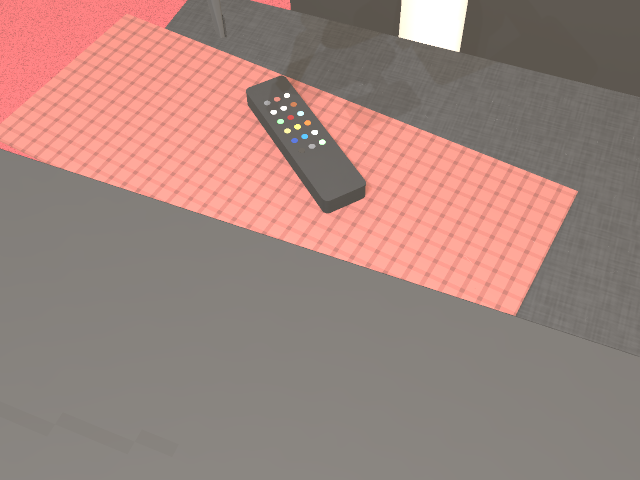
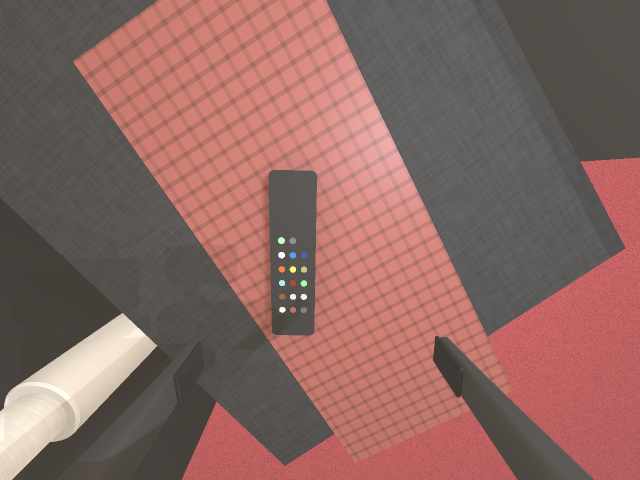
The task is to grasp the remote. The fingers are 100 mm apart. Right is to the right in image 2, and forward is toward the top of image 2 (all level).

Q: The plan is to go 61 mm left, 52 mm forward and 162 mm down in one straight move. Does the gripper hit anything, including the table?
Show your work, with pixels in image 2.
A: Path of the gripper's tip: (319, 350) to (255, 200)
Height above the table: 189 mm to 27 mm
Nothing is in the way.
Answer: No
